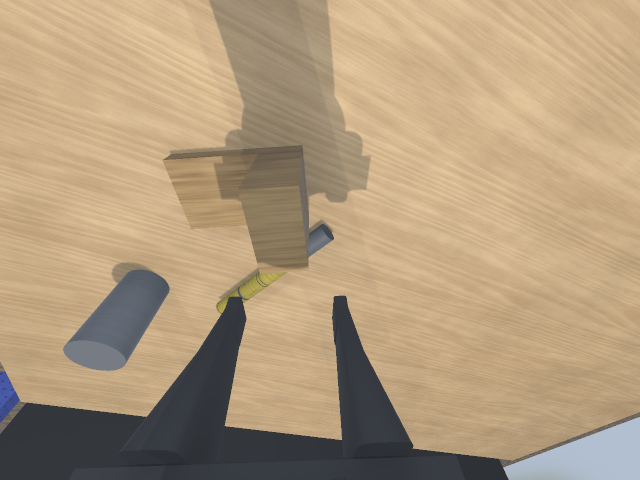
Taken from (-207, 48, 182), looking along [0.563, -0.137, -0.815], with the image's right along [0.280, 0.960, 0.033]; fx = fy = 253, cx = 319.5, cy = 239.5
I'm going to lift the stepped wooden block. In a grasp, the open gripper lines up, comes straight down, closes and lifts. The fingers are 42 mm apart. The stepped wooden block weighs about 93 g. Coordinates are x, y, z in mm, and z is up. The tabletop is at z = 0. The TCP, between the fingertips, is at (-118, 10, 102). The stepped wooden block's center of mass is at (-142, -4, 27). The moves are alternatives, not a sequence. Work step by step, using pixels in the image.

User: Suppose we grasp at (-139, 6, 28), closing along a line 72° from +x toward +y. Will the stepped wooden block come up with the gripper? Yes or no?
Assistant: Open fingertips: (248, 200) and (311, 200)
Their height above the table: 28 mm
Way in: clear.
The fingers overlap it by 43 mm from their tips.
Width at the pads: 29 mm
Once gripped, the pads press on it head-on.
Weight: about 93 g
Center of mass: (264, 199), 14 mm horizontally from the middle of where it's gripped
The pads can hold that.
Answer: Yes

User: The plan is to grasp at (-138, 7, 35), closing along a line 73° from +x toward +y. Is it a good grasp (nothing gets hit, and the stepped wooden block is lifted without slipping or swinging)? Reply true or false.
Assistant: Open fingertips: (247, 206) and (312, 206)
Their height above the table: 35 mm
Way in: clear.
The fingers overlap it by 35 mm from their tips.
Width at the pads: 29 mm
Once gripped, the pads press on it head-on.
Weight: about 93 g
Center of mass: (264, 199), 14 mm horizontally from the middle of where it's gripped
The pads can hold that.
Answer: true
